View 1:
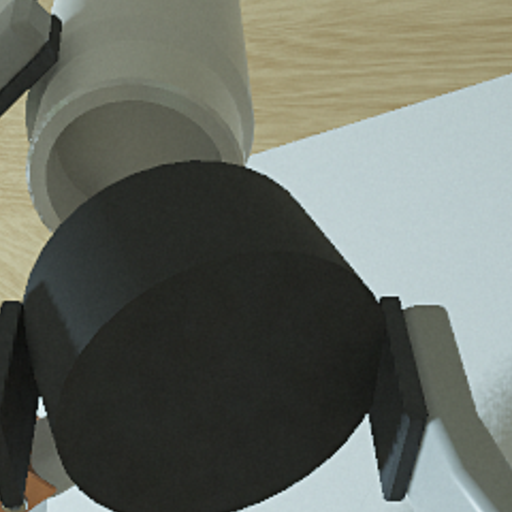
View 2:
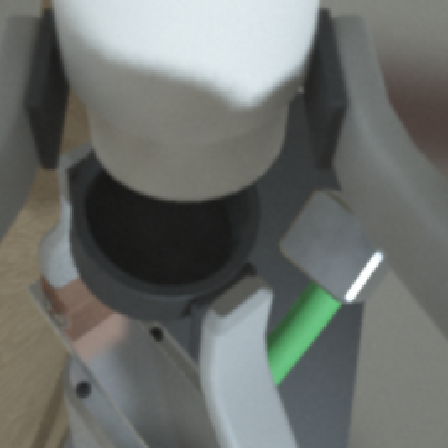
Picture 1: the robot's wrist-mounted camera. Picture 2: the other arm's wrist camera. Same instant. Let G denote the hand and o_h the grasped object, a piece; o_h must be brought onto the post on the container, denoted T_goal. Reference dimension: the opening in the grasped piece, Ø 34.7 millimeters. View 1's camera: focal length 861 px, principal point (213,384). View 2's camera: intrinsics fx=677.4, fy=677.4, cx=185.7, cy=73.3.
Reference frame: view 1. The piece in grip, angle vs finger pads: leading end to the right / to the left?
left

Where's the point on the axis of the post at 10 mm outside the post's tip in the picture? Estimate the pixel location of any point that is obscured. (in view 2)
(187,162)

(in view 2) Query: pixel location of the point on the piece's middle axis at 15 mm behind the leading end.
(158,226)

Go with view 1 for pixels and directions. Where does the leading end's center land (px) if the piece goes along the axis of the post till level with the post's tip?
(177,186)

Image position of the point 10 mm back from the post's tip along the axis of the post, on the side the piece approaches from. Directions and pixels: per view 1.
(133,222)

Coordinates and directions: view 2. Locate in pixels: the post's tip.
(187,124)

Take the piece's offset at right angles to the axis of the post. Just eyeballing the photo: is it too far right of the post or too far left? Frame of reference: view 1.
It's too far right.

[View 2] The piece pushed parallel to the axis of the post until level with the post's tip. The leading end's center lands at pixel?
(164,105)

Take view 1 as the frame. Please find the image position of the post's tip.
(136,185)

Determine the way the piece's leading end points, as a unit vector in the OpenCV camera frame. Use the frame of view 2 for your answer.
[0.17, -0.53, -0.83]

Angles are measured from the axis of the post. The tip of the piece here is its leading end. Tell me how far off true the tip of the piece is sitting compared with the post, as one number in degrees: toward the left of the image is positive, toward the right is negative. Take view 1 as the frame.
18°

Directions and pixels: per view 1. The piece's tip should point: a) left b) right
b

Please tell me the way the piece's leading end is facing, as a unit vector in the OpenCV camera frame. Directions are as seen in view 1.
[-0.33, -0.64, 0.69]

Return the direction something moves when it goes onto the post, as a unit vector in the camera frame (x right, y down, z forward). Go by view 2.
[-0.01, -0.73, -0.68]

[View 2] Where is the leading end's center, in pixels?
(168,201)

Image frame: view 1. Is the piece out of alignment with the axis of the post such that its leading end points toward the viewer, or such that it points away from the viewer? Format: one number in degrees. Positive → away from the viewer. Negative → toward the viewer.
3

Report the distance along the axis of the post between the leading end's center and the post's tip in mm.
28 mm

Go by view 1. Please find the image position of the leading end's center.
(176,302)

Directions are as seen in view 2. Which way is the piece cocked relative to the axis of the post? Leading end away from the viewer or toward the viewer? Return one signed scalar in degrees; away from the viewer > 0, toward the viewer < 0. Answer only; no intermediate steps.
-15

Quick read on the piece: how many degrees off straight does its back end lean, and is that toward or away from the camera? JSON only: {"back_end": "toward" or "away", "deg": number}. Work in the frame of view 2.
{"back_end": "away", "deg": 15}
